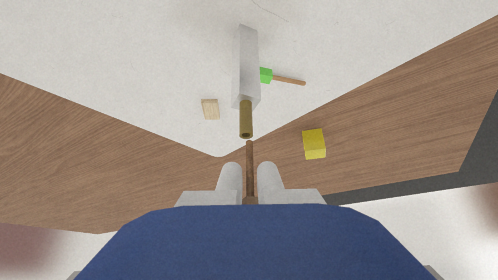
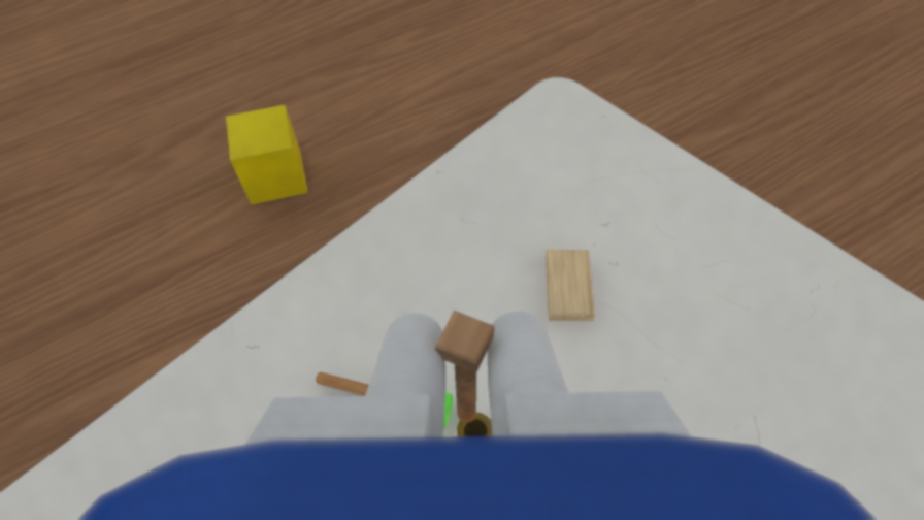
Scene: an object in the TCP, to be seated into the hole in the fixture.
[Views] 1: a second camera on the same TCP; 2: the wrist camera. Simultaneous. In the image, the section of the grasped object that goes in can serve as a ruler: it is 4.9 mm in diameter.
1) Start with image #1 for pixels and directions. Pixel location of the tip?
(249, 140)
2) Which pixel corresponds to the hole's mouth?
(246, 135)
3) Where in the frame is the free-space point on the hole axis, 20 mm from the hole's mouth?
(246, 162)
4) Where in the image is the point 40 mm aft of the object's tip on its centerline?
(250, 198)
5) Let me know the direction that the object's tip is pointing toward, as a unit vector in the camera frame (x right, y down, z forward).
[-0.01, -0.86, 0.50]
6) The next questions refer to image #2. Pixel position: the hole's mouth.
(475, 430)
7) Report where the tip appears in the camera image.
(466, 414)
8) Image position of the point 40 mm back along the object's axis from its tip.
(465, 347)
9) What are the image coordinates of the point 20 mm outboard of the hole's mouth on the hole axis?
(475, 402)
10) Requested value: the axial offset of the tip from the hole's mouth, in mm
2.2 mm
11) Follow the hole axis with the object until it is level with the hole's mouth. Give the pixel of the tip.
(466, 417)
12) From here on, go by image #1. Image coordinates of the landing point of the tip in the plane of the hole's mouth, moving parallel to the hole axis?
(249, 138)
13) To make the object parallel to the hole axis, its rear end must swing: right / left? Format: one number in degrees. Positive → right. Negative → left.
0
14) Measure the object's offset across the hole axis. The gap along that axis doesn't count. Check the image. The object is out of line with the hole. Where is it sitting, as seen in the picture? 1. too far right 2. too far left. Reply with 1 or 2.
1
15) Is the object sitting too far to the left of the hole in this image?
No
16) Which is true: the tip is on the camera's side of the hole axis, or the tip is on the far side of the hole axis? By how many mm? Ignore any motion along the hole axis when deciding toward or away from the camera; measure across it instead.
far side, 3.4 mm
